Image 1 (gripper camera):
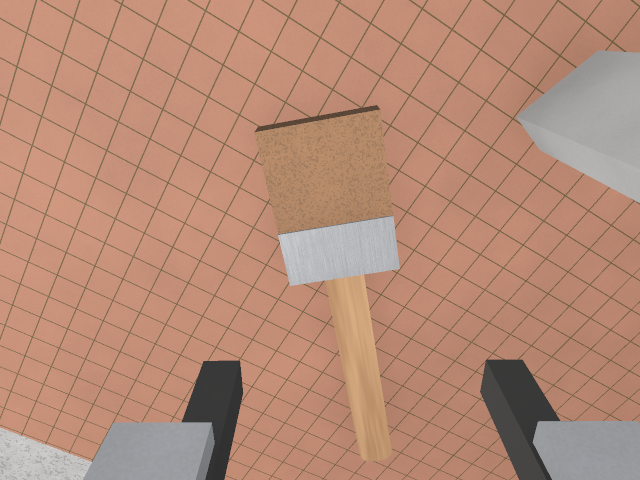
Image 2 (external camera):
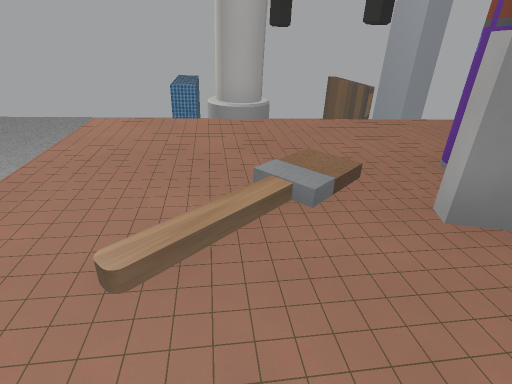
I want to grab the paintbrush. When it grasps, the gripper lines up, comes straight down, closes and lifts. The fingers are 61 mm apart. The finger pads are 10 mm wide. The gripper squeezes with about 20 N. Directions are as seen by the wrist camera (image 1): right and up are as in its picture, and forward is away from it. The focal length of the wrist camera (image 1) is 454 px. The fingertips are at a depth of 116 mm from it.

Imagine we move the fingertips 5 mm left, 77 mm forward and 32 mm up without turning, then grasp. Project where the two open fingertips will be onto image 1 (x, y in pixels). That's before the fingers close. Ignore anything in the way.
(262, 246) and (405, 245)

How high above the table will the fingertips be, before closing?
20 mm

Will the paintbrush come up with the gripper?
No.
